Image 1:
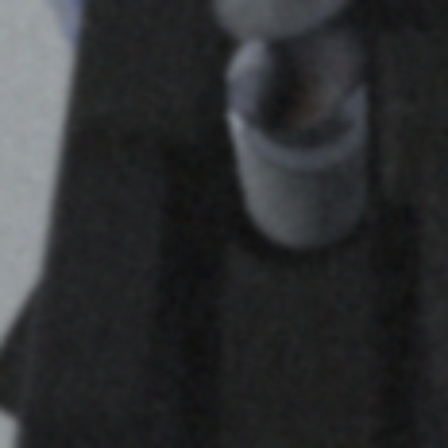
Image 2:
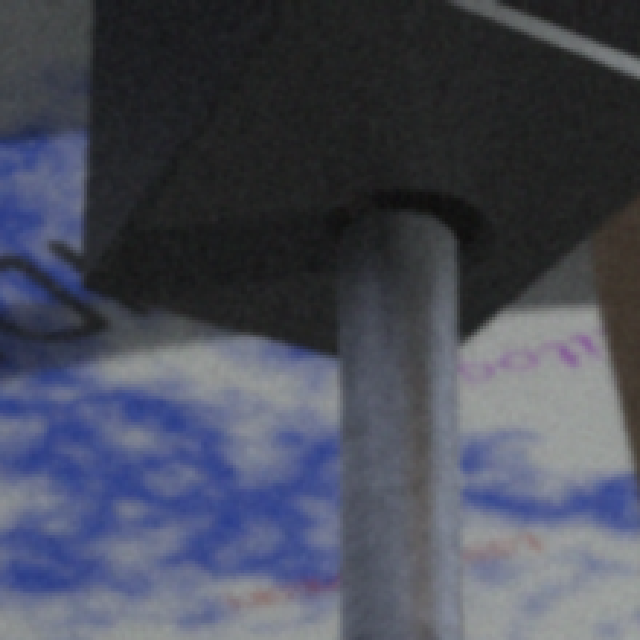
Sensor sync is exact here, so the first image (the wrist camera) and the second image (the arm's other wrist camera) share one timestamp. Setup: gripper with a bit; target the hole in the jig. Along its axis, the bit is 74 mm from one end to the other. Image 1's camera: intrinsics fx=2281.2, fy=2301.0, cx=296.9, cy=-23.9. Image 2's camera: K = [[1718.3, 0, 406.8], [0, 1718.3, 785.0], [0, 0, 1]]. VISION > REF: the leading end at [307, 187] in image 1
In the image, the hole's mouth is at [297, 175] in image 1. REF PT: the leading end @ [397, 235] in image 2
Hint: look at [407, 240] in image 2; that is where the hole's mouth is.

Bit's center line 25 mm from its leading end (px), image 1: [304, 118]
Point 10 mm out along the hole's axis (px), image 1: [296, 149]
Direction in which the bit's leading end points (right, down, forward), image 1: [0.01, 0.24, 0.97]
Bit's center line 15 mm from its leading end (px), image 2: [399, 429]
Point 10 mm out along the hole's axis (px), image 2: [408, 367]
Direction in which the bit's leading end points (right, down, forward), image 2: [-0.01, -0.96, 0.26]
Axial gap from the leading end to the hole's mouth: 0.2 mm
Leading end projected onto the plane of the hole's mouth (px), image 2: [397, 233]
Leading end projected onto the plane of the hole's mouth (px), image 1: [307, 188]

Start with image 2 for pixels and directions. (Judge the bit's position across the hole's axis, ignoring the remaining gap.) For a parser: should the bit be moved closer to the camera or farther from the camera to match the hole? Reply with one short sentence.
It should be moved farther from the camera.

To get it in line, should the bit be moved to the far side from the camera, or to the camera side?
To the far side from the camera, 0.8 mm.

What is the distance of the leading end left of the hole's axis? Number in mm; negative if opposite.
+0.7

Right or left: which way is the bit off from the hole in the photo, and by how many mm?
Left, 0.7 mm

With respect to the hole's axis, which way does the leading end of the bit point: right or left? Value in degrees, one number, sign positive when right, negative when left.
0

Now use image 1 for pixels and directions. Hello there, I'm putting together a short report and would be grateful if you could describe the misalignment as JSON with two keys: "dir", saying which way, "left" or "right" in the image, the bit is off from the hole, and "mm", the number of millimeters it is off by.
{"dir": "right", "mm": 0.7}

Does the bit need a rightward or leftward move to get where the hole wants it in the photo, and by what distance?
Leftward, 0.7 mm
